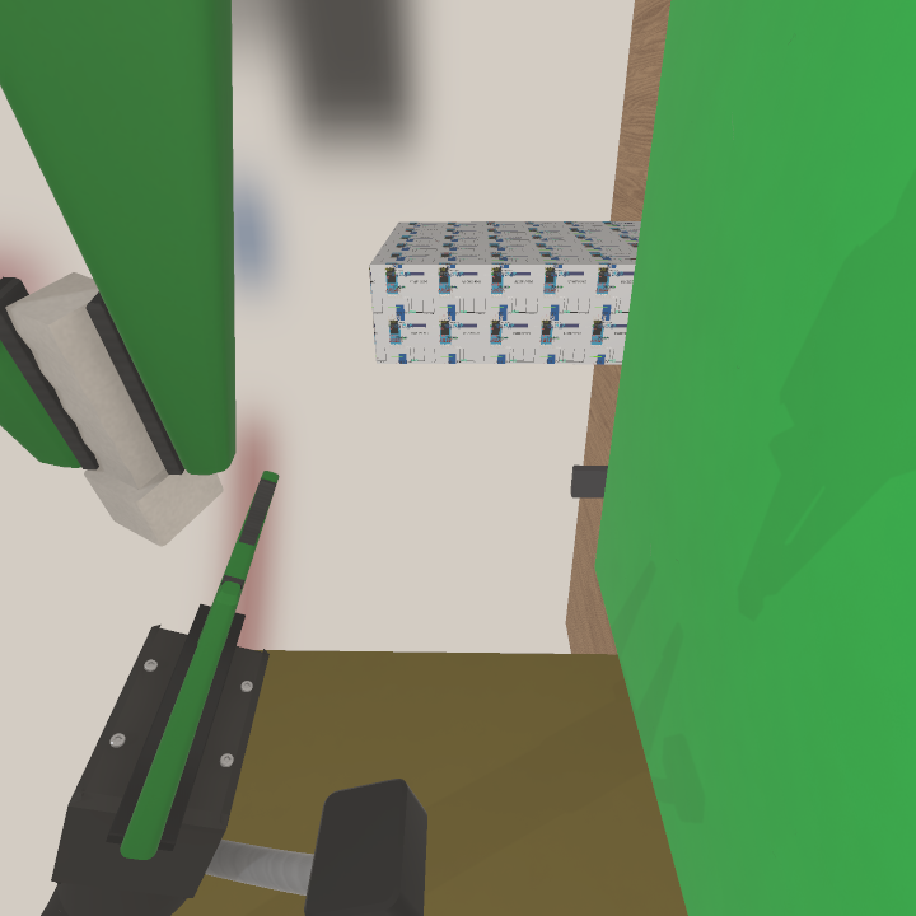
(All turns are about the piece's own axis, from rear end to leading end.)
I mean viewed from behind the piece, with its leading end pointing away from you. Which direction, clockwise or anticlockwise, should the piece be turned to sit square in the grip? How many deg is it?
25° anticlockwise

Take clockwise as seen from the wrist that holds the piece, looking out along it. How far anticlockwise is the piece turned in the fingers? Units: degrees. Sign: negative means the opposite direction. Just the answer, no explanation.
-25

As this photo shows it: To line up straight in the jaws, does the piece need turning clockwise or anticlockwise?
Anticlockwise

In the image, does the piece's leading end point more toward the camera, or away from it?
Away
